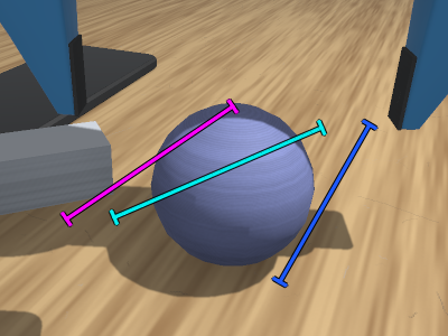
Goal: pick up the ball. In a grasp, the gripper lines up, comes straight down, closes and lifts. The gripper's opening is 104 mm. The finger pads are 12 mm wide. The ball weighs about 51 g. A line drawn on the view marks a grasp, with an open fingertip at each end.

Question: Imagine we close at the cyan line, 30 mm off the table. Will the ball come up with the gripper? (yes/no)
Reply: yes
